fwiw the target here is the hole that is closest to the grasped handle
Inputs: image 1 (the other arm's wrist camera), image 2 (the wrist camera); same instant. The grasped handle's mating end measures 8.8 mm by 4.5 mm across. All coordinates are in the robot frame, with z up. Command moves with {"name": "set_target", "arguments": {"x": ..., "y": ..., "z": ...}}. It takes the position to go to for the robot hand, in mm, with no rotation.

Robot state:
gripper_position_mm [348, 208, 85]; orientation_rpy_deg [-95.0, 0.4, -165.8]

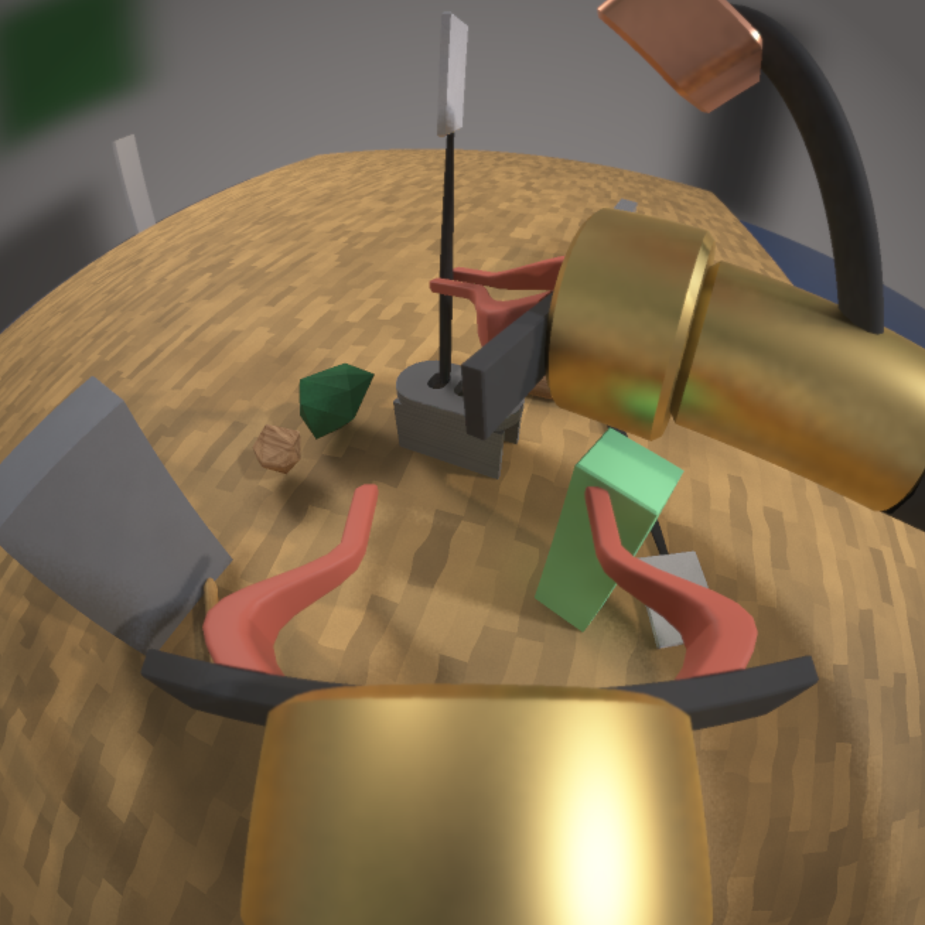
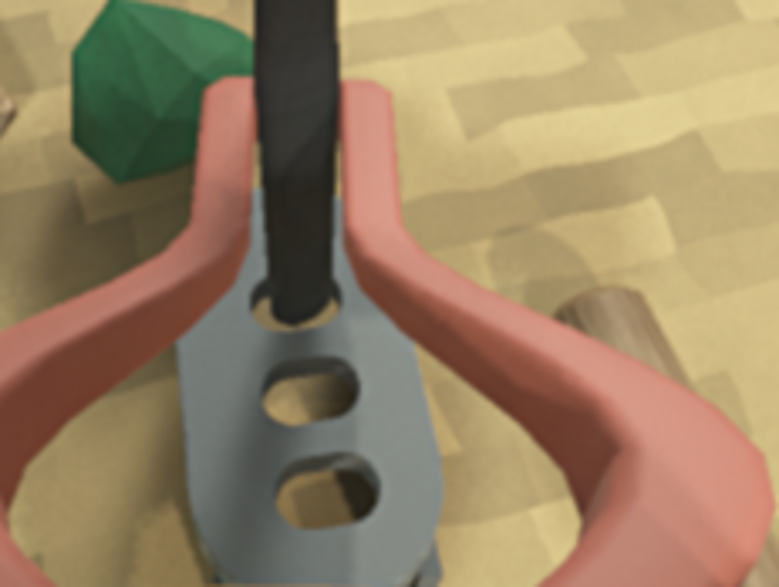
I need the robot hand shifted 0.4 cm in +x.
{"name": "set_target", "arguments": {"x": 352, "y": 208, "z": 85}}

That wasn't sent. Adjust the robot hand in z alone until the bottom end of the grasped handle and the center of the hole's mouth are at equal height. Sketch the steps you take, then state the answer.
Now at [348, 208, 85]
Move by [0, 0, -1]
x: 348 + 0 = 348
y: 208 + 0 = 208
z: 85 - 1 = 84
Final answer: {"name": "set_target", "arguments": {"x": 348, "y": 208, "z": 84}}
